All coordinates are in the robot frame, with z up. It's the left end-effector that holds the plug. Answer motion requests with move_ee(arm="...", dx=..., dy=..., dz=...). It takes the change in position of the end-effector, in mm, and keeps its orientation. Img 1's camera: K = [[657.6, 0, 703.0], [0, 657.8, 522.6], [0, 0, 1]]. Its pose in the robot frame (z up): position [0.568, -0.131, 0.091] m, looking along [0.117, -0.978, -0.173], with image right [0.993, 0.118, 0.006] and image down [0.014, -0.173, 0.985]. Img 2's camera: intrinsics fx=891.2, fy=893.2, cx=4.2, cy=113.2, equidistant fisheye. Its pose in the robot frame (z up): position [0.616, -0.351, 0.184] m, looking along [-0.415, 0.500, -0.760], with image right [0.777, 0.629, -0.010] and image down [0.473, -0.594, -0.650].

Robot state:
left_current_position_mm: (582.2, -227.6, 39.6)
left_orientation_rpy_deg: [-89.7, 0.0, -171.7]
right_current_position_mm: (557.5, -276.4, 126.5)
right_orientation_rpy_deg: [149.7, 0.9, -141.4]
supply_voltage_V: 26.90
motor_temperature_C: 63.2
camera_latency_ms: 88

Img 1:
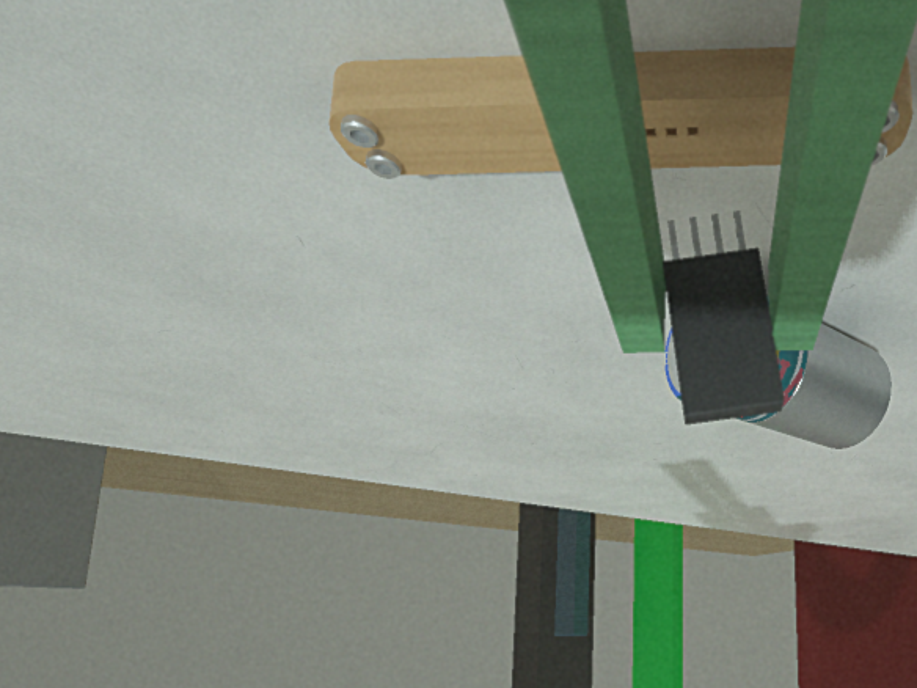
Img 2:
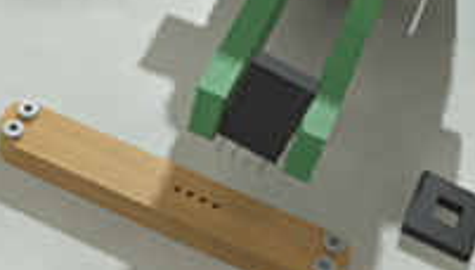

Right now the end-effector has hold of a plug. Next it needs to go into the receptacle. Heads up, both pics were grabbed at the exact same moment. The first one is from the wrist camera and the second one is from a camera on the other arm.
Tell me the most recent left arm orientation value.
[-89.7, 0.0, -171.7]

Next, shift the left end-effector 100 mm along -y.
move_ee(arm="left", dx=0.0, dy=-100.0, dz=0.0)
